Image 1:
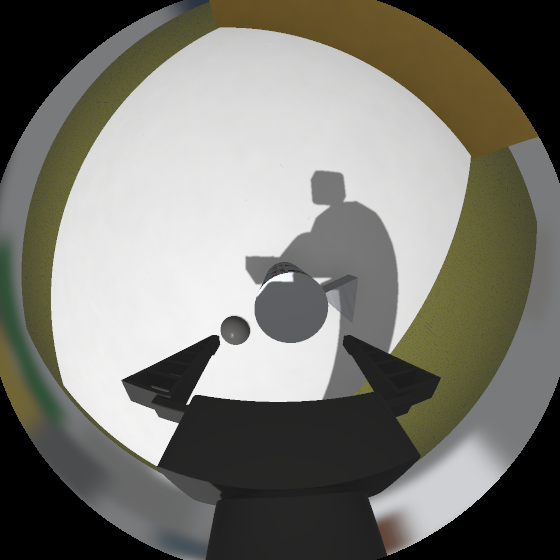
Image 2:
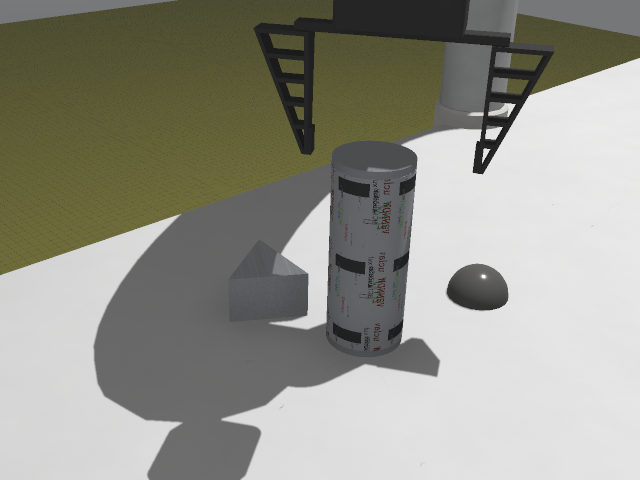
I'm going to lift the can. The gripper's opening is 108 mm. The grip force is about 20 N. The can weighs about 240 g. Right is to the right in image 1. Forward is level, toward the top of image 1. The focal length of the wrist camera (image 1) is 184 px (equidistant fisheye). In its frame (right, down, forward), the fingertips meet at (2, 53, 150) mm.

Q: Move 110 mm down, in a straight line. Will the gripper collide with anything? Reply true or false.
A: true
